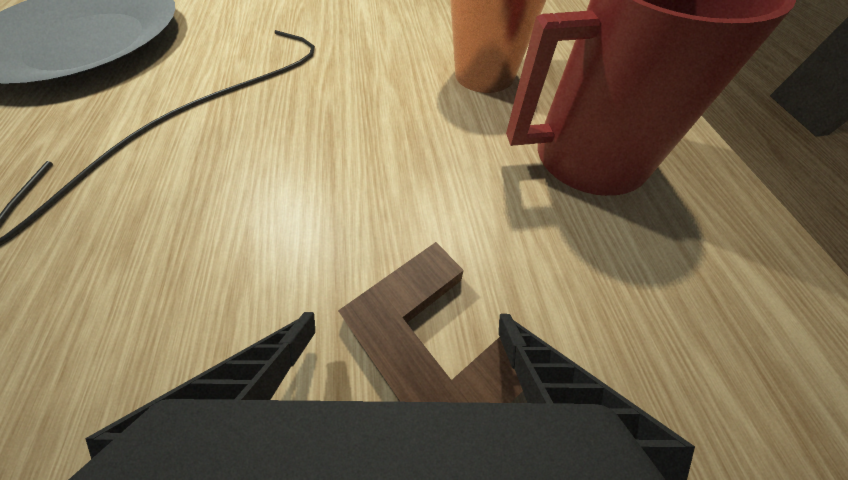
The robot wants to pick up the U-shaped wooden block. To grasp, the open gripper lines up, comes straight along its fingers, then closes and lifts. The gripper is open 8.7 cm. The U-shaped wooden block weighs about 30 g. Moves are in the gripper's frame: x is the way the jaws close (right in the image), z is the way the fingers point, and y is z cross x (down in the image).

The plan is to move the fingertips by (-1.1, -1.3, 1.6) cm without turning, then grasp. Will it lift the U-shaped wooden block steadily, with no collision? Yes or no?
No
